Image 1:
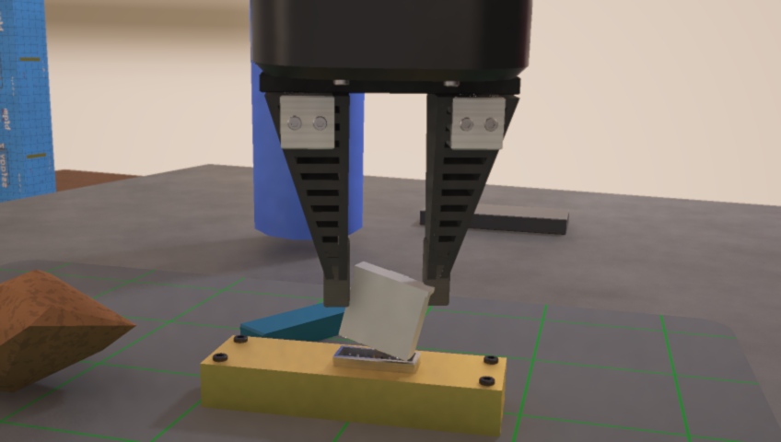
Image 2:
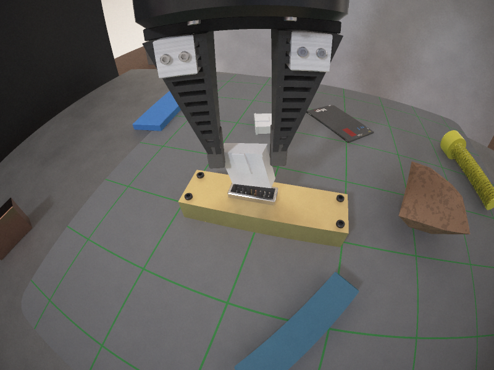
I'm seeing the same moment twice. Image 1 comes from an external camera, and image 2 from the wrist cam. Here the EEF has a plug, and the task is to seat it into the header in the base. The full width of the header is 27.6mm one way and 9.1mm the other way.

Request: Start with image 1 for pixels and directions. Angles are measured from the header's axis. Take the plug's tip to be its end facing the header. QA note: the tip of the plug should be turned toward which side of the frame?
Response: Right
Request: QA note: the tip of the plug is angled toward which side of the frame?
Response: Left
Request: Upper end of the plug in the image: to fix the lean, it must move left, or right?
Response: left
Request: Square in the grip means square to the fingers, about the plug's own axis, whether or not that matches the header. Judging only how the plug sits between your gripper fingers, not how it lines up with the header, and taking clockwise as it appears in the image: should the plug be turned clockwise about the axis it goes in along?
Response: No
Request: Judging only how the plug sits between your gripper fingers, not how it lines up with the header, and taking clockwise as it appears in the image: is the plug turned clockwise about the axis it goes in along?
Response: Yes
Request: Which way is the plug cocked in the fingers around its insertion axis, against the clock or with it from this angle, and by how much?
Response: With the clock, 25°
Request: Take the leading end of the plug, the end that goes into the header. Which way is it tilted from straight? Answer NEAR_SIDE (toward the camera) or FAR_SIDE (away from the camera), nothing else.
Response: FAR_SIDE
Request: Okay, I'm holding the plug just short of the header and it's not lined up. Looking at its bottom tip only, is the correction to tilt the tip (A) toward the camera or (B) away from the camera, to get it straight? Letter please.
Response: A
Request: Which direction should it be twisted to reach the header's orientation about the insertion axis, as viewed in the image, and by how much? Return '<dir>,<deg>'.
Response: counterclockwise,9
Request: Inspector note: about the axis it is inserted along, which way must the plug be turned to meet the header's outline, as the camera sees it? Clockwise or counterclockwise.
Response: counterclockwise
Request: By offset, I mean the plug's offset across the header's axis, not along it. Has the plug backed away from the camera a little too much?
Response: No
